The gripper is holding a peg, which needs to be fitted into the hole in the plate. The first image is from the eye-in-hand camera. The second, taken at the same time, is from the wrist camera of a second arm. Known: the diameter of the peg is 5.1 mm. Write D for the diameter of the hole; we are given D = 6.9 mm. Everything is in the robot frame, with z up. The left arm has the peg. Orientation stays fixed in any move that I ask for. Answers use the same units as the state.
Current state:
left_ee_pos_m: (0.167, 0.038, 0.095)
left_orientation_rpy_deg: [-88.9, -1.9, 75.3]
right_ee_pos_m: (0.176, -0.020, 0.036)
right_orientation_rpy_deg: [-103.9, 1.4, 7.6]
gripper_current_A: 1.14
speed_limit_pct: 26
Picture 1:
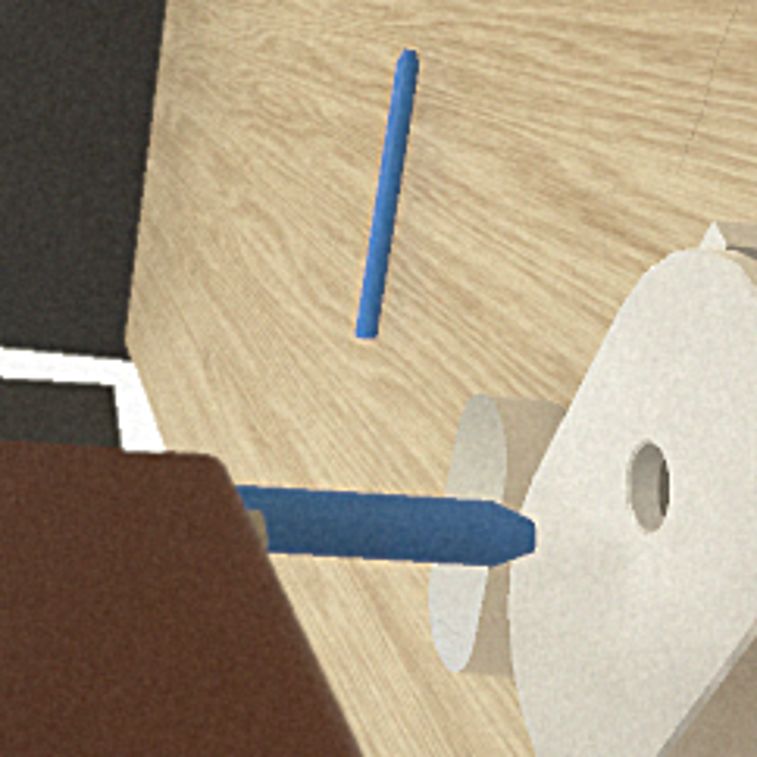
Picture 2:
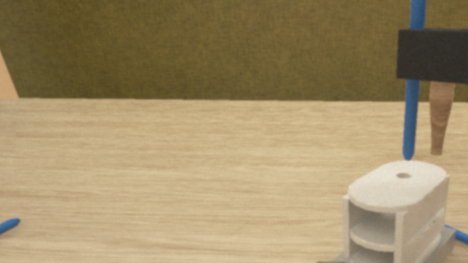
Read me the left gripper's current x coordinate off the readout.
0.167
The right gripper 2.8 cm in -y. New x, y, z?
(0.176, -0.048, 0.036)
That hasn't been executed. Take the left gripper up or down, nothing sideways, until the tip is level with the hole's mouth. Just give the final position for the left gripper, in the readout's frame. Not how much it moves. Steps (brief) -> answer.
Now at (0.167, 0.038, 0.095)
Move by (0.000, 0.000, -0.009)
x: 0.167 + 0.000 = 0.167
y: 0.038 + 0.000 = 0.038
z: 0.095 - 0.009 = 0.086
Answer: (0.167, 0.038, 0.086)
